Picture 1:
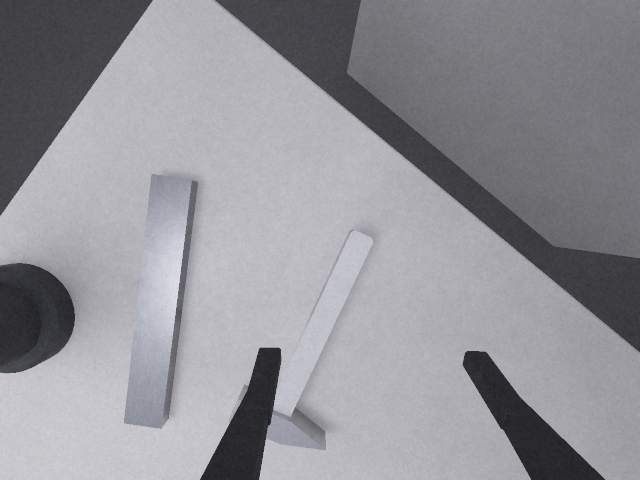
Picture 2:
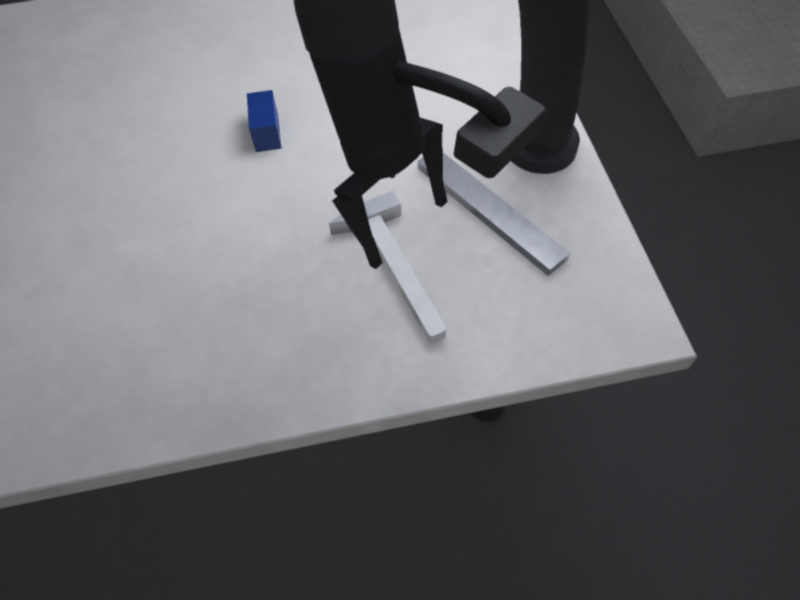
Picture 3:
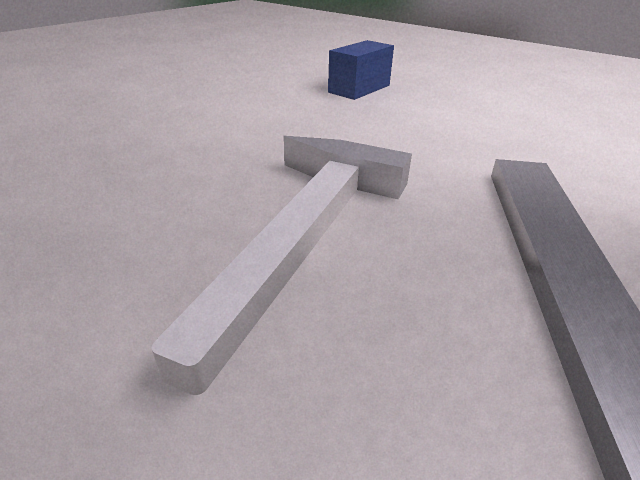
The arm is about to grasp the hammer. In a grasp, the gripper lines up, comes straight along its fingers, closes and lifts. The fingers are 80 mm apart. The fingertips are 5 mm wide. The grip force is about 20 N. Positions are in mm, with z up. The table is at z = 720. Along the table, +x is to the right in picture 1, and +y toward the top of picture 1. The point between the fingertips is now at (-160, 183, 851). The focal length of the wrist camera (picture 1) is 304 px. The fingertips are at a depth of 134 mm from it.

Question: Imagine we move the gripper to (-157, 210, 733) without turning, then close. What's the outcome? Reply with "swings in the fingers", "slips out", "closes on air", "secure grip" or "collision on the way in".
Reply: swings in the fingers

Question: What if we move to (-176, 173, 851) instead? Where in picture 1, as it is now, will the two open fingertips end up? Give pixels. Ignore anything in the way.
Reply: (246, 376) and (427, 379)

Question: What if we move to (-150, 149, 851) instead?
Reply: (305, 427) and (483, 430)

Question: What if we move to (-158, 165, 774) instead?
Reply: (298, 329) and (413, 331)

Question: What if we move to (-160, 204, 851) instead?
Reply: (280, 309) and (465, 312)
